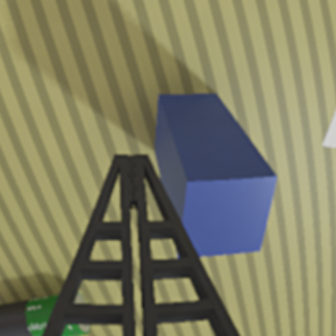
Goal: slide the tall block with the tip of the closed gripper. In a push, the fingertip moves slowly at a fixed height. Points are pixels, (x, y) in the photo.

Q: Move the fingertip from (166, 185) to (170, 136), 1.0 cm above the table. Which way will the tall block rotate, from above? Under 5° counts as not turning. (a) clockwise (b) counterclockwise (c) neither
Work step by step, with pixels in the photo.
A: In the photo, it goes mostly up.
The center of mass is at (202, 162). Projected to the push's height, it's at (188, 130).
The push's line passes left of the center of mass.
Pushing up, left of the center of mass, turns it clockwise.
Answer: a
